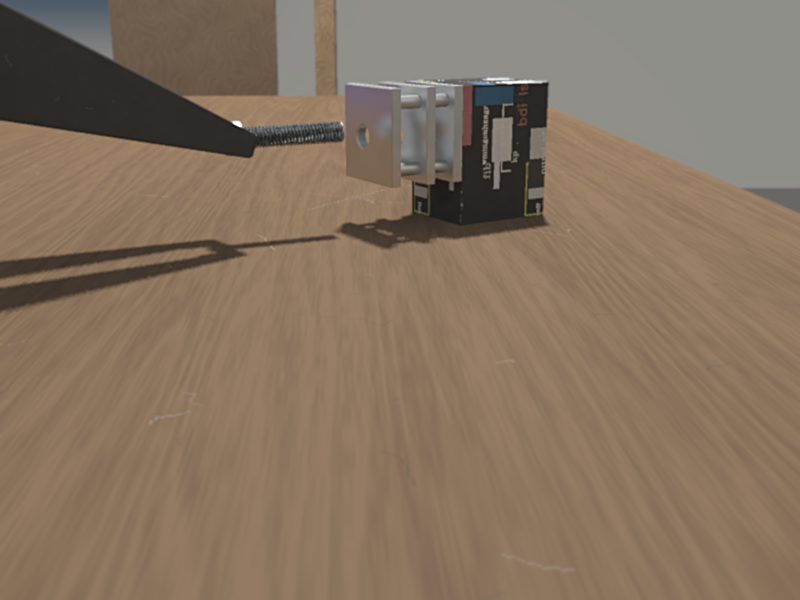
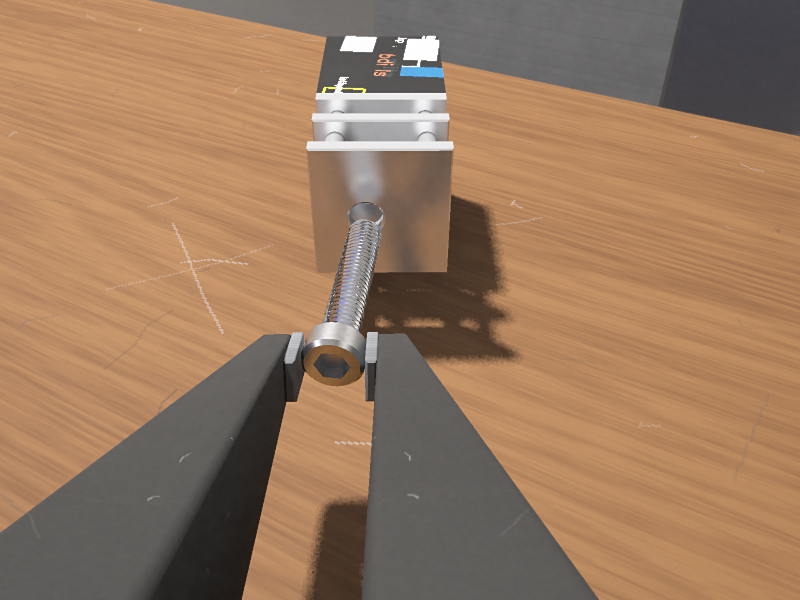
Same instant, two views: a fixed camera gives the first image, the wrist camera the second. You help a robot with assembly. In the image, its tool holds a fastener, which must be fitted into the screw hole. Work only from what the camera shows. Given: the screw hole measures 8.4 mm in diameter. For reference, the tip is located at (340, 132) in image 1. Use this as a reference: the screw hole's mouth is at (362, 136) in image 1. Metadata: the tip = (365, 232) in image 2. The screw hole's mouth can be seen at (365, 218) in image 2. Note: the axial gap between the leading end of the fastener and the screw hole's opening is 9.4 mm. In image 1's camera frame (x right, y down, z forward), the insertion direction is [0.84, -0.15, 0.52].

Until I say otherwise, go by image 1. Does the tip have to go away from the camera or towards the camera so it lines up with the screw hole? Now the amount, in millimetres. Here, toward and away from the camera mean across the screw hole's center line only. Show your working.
Image 1: tip at (340, 132), screw hole at (362, 136)
Image 2: tip at (365, 232), screw hole at (365, 218)
Let g be the gap along the axis, d the offset away from image 1's camera, and s the offset downward in image 1
s ≈ -2.2 mm
In image 1 it looks 7.9 mm out along the axis: 0.86 g + 0.51 d = 7.9
In image 2 it looks 0.0 mm across the axis (right is positive): -0.98 d + 0.19 s = 0.0
Solving: g = 9.4 mm, d = -0.4 mm
=> 0.4 mm away
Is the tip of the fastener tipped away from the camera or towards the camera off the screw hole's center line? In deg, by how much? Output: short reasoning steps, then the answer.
If it were straight, the fastener would be seen about 61° from end-on
It's seen about 67° from end-on
Its back end leans 67 - 61 = 6° away from the camera, so its tip points towards the camera
=> 6 deg towards
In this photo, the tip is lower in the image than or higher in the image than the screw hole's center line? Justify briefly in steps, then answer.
Tip at (340, 132), screw hole at (362, 136)
Gap along the axis ≈ 9.4 mm
Pushed straight in, it lands at (362, 130)
Its miss has a component of 5.9 px up in the image
Scale that way ≈ 2.69 px/mm
Offset = 5.9 / 2.69 = 2.2 mm
=> higher
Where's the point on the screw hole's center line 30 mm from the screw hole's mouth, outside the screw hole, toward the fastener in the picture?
(291, 141)
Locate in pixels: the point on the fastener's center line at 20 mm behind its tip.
(290, 135)
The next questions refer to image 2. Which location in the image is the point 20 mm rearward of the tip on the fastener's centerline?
(352, 285)
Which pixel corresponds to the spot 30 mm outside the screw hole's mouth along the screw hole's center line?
(362, 294)
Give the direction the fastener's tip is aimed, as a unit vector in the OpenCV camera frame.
[0.11, -0.63, 0.77]
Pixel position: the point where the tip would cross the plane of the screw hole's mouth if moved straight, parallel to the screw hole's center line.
(366, 211)
